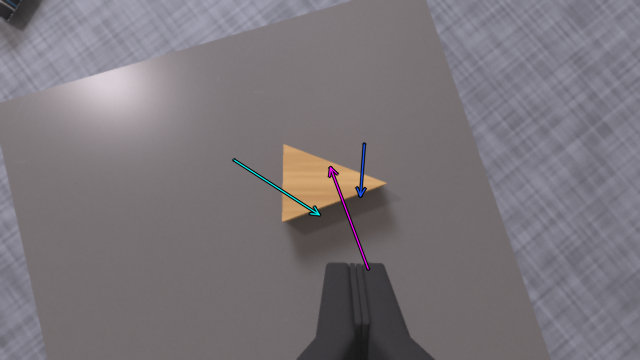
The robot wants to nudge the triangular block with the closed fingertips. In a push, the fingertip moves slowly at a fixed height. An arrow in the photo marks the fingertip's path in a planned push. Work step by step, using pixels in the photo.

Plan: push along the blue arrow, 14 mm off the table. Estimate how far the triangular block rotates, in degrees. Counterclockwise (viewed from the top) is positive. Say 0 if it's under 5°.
Center of mass: (317, 184)
Path: (364, 143) to (360, 196)
Looking along the push, its line passes 26 mm left of the center of mass.
Pushing on the left turns it clockwise.
Answer: -40
